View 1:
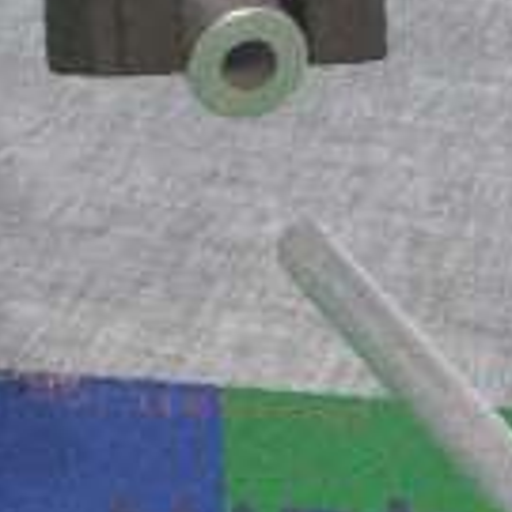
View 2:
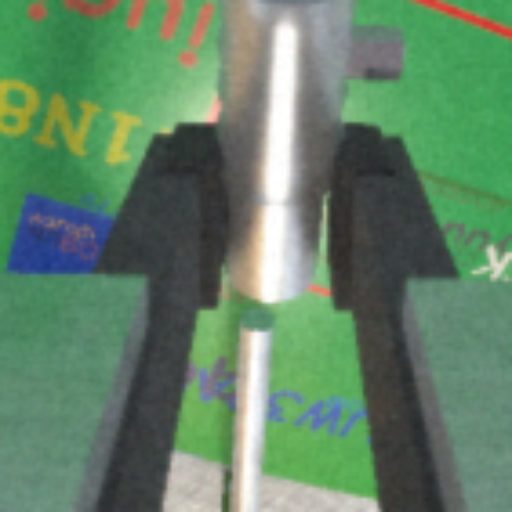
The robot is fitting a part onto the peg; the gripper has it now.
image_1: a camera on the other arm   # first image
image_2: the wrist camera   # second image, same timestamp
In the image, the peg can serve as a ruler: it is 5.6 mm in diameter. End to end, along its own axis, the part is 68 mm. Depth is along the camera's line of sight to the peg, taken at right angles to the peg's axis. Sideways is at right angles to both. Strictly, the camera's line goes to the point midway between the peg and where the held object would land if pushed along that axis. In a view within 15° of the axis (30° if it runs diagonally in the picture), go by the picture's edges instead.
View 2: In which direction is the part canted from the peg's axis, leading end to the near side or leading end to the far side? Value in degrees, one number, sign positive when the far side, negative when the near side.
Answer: +6

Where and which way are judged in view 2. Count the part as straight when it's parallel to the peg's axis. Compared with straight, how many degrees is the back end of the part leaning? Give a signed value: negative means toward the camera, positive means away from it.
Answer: -6°

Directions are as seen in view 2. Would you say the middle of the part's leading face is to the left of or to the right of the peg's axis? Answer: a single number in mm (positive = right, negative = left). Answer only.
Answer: +1.5

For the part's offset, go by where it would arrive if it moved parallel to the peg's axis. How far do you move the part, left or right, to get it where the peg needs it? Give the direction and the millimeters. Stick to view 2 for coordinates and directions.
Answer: 1.5 mm left

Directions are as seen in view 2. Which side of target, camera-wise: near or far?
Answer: Near.

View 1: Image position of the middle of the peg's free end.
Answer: (303, 247)

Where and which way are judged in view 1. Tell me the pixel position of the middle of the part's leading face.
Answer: (249, 65)

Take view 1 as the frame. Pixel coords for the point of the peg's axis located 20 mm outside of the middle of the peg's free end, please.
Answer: (234, 170)

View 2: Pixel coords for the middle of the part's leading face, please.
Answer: (270, 268)

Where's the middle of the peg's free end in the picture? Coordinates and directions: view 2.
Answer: (257, 320)

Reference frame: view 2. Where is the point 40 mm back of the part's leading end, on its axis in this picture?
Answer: (285, 25)

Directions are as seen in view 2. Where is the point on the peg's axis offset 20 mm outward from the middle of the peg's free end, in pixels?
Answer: (263, 223)

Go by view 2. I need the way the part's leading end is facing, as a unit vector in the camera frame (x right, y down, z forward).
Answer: [0.01, 0.71, 0.70]

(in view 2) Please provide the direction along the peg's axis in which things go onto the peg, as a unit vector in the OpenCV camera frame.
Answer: [-0.01, 0.78, 0.63]

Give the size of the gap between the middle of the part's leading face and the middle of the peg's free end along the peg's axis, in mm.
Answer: 20.9 mm

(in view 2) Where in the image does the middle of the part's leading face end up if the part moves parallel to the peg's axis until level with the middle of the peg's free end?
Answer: (263, 371)

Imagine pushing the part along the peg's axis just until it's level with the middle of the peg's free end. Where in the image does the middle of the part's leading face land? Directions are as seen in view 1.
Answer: (322, 138)
